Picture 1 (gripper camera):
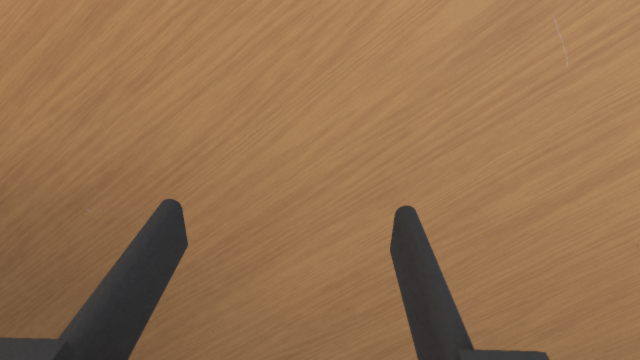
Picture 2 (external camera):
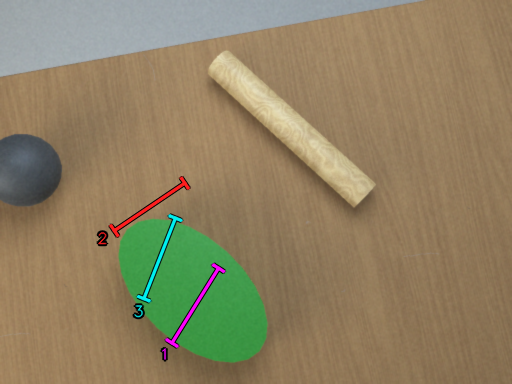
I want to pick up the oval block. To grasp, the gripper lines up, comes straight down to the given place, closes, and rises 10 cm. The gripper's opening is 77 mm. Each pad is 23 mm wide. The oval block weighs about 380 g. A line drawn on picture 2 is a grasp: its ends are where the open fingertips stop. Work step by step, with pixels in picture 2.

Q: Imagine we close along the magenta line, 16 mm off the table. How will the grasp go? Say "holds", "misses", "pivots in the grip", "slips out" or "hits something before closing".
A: Open fingertips: (171, 342) and (218, 268)
Way in: a finger hits the oval block at (207, 260).
Answer: hits something before closing
